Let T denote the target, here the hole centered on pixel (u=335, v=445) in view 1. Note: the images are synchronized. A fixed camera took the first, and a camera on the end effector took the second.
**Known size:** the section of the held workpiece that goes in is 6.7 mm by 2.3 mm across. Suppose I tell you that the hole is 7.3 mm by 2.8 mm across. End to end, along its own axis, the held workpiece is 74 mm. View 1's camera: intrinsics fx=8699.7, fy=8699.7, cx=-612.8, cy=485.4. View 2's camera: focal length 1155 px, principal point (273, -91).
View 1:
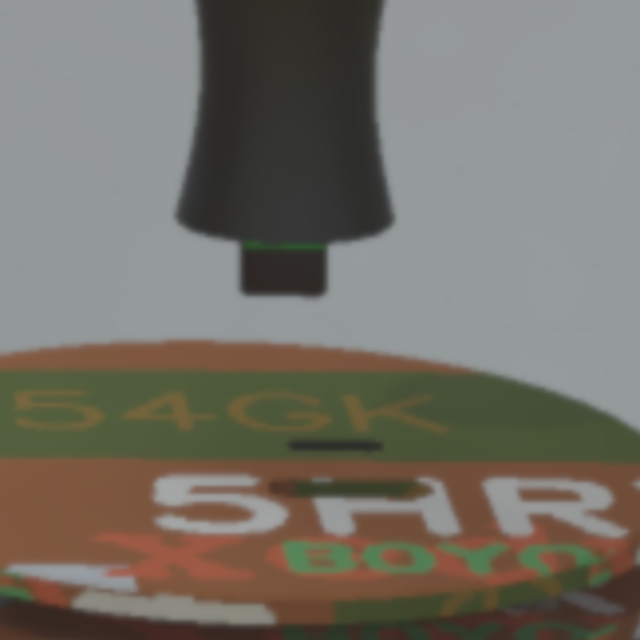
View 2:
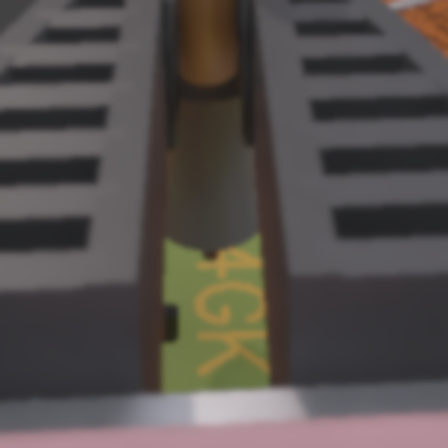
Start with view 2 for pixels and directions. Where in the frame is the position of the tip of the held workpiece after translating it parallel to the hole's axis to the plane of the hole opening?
(212, 301)

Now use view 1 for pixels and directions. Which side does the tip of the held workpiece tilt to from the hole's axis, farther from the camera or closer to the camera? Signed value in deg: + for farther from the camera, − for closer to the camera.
1

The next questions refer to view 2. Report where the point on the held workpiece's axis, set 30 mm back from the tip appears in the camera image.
(208, 55)

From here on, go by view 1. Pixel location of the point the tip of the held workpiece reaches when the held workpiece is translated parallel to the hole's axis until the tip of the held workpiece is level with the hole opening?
(277, 422)

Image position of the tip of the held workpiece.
(282, 292)

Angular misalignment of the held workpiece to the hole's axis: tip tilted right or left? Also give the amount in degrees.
right, 1°

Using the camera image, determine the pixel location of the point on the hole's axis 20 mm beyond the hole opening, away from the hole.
(346, 190)

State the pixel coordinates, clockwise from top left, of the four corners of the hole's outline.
(285, 439), (381, 440), (385, 451), (289, 450)

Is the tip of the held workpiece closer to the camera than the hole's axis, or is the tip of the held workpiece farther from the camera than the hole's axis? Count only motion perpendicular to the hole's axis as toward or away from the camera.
farther

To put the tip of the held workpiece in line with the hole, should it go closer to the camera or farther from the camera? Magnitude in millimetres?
closer, 6 mm

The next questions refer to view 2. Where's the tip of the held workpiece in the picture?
(212, 244)

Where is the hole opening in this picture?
(168, 323)

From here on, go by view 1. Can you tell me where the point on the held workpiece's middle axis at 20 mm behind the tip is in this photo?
(288, 38)

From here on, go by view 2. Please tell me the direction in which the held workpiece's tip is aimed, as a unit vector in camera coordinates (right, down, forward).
[0.00, 0.91, 0.42]

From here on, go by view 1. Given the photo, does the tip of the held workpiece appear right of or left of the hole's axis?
left

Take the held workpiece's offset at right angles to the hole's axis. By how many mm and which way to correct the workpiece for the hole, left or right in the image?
4 mm right

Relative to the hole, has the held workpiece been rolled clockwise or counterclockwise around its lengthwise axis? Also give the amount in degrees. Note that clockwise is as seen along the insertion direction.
clockwise, 7°
